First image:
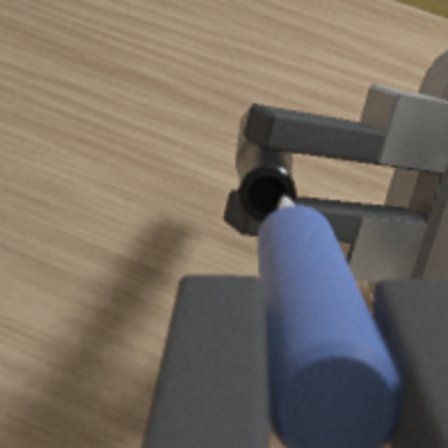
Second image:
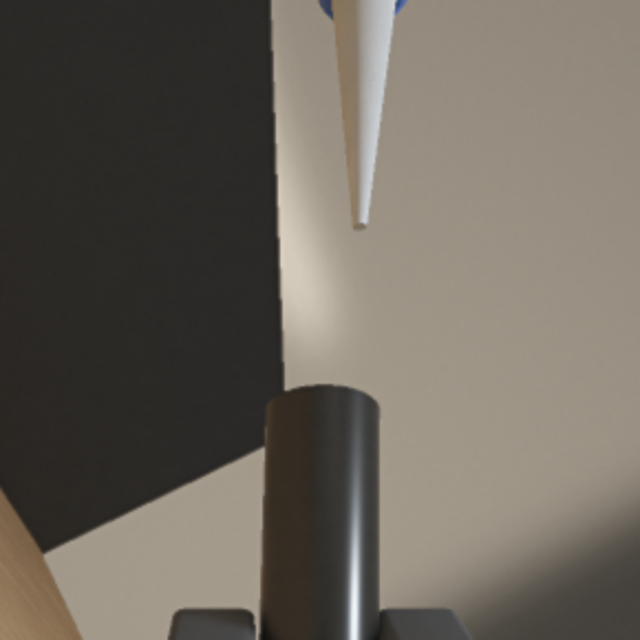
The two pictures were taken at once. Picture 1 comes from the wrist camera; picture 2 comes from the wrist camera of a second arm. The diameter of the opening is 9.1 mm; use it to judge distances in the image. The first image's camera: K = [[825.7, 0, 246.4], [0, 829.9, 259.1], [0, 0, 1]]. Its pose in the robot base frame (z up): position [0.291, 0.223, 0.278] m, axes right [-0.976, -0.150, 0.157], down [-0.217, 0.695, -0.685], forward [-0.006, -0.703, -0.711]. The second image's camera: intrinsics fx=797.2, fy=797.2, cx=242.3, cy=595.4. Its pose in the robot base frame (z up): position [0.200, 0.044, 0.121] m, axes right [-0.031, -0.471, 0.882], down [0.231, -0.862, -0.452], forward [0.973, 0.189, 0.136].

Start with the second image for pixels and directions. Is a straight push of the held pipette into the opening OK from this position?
No. Shift the held pipette 4.2 mm to the left and 1.8 mm further from the camera. Then push it straight in.

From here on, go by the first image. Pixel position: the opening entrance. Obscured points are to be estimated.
(267,194)

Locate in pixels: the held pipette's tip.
(285,201)

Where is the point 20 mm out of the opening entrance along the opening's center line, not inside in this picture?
(269,213)

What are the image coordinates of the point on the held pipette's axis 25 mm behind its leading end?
(292,229)

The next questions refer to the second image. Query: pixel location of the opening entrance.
(322,408)

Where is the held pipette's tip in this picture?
(359,226)

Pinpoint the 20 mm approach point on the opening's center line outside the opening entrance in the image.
(325,258)

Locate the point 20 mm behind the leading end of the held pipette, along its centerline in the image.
(362,86)

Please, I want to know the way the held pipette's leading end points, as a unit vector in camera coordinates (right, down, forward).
[-0.04, 0.98, -0.18]

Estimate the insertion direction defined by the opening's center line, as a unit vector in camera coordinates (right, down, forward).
[-0.04, 0.98, -0.19]

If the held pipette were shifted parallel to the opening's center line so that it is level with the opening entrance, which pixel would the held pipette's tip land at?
(357,401)

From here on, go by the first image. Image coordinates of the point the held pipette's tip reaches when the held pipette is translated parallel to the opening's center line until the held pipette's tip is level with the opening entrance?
(281,180)

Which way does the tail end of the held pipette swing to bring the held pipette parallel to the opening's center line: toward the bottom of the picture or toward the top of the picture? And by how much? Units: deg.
0 deg

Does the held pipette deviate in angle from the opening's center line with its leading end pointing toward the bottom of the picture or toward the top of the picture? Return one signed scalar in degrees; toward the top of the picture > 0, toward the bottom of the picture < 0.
0
